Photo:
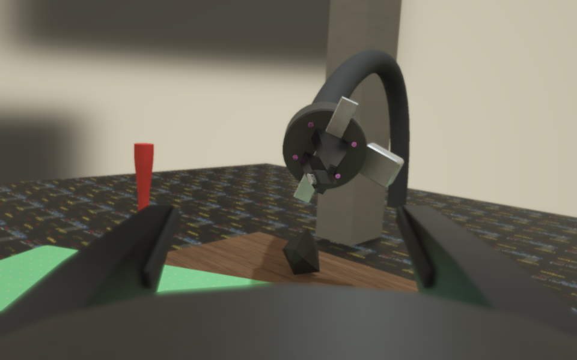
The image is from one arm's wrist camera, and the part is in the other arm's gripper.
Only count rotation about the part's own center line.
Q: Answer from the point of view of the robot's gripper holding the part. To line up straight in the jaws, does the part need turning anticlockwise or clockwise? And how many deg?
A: 32 degrees clockwise

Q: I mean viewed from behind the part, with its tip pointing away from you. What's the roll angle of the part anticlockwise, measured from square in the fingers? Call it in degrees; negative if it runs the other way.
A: 32

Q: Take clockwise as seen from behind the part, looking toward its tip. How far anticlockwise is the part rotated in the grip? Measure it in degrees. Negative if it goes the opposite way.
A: 32
